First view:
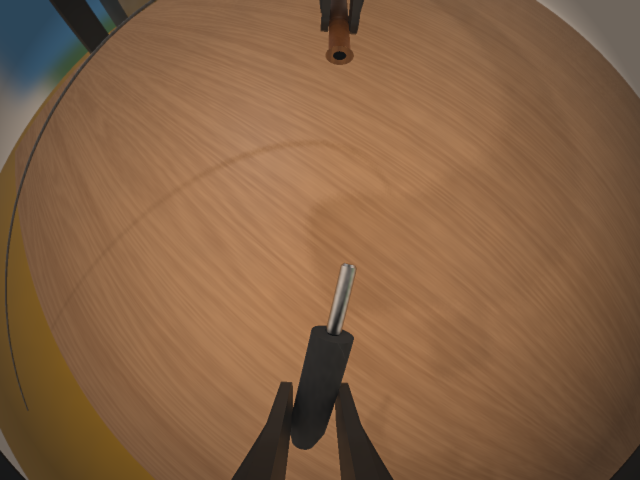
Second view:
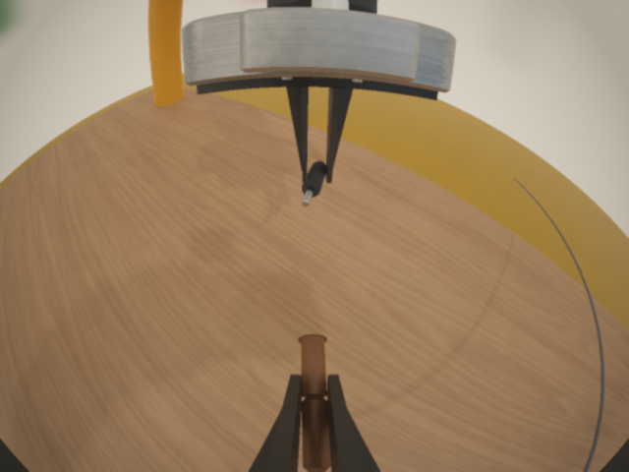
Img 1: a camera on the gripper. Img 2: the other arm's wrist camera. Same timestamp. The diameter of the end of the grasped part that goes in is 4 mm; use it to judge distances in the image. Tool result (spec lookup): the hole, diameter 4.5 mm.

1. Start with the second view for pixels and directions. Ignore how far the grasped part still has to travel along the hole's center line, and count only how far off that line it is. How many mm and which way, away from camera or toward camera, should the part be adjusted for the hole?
4 mm away from the camera.
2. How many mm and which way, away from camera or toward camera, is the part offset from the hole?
4 mm toward the camera.
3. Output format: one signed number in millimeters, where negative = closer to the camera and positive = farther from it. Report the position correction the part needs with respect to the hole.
4
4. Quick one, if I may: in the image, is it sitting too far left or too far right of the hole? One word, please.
left
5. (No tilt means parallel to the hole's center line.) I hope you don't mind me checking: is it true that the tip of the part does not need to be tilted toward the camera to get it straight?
Yes
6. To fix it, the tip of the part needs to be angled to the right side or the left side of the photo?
It needs to be angled to the right side.
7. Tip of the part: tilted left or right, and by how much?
Left by 10°
